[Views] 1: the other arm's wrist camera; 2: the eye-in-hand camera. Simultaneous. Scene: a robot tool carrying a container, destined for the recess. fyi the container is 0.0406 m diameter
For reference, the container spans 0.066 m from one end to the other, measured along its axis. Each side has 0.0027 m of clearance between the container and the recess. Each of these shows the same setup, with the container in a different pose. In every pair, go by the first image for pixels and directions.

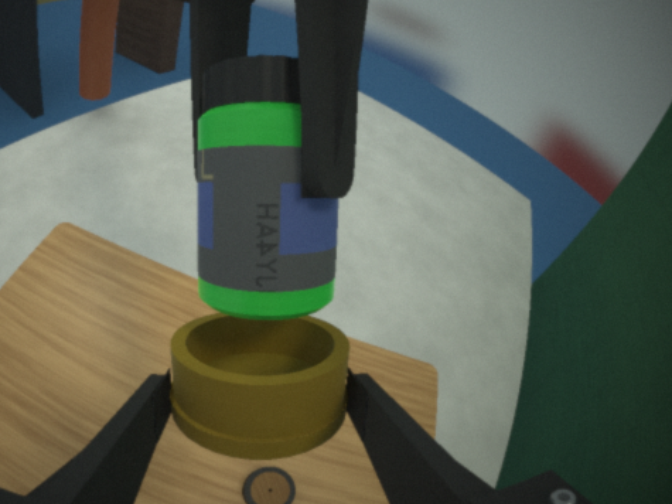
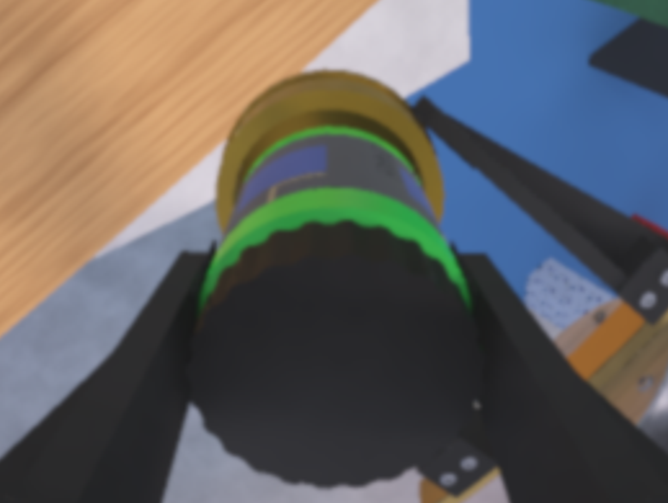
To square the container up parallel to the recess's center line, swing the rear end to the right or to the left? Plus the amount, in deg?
left, 0.1°
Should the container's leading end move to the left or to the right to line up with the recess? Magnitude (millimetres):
left, 1.5 mm

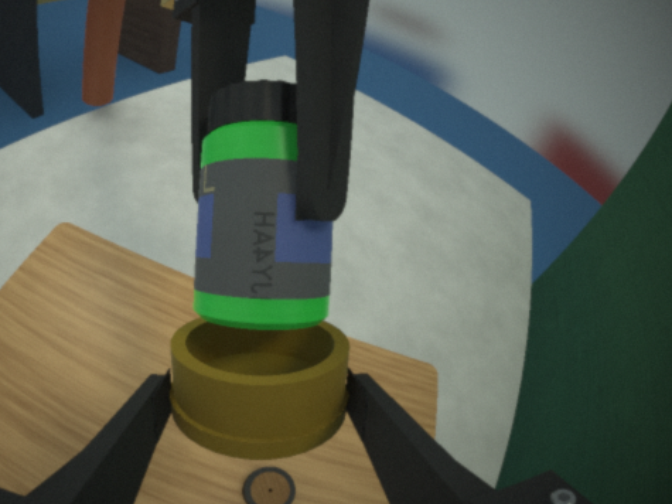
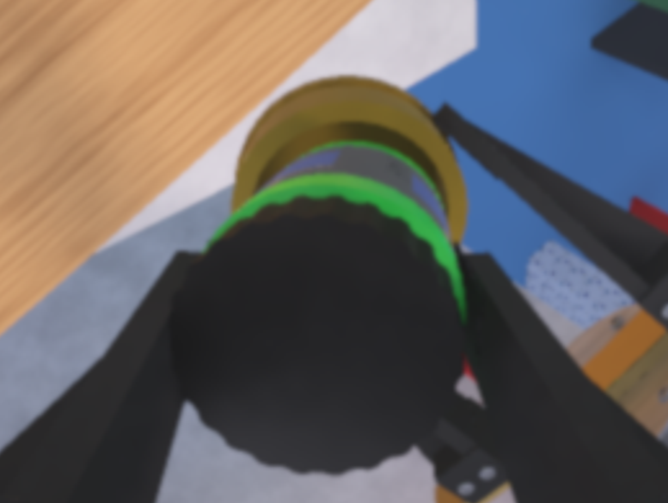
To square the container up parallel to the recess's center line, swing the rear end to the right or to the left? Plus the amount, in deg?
left, 1.8°
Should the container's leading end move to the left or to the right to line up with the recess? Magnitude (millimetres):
0.0 mm

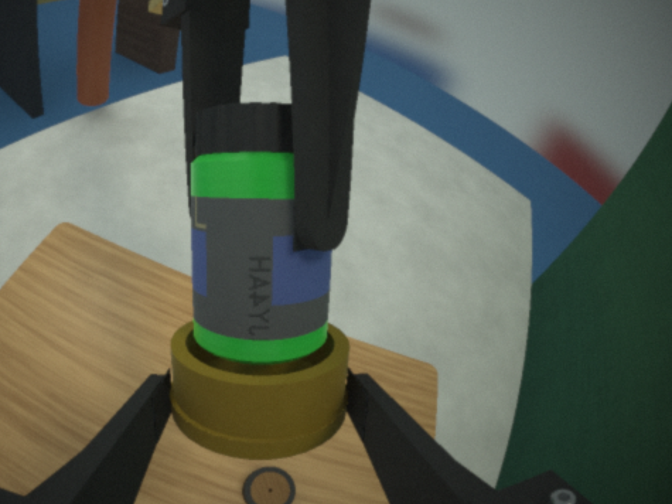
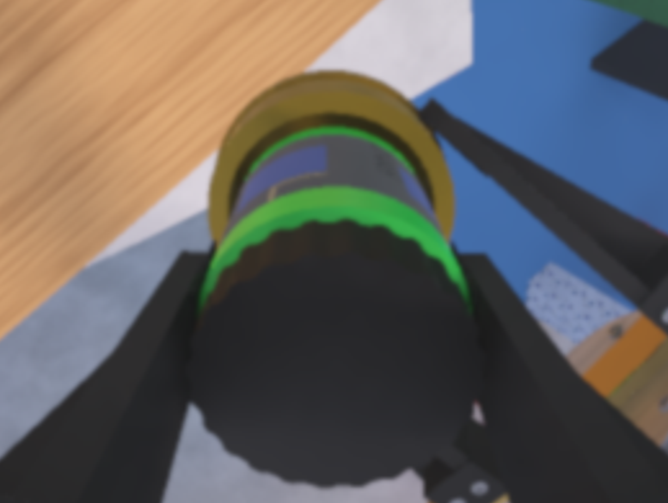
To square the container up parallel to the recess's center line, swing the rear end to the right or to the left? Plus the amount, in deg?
0.0°
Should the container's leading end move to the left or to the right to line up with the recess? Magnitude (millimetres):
0.0 mm

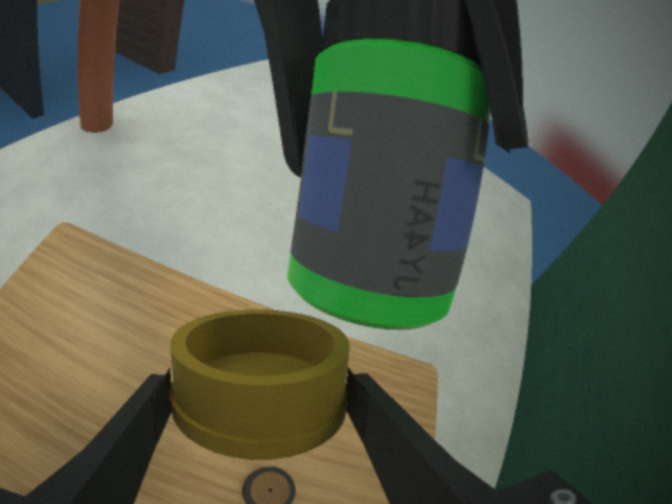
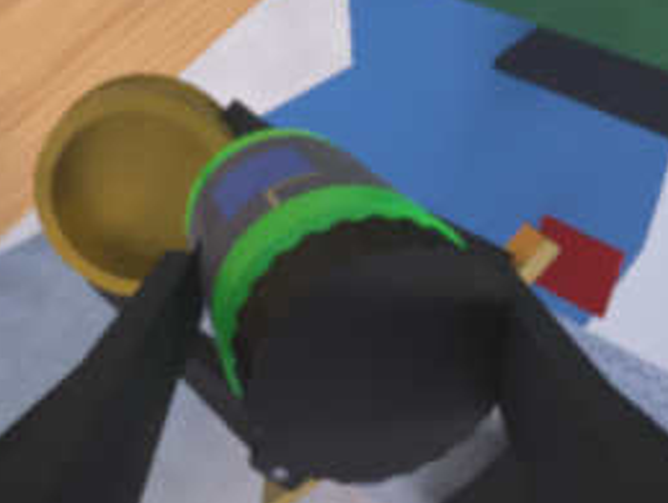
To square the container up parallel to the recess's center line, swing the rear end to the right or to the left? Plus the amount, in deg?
left, 7.2°
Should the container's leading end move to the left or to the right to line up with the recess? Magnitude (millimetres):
left, 28.7 mm
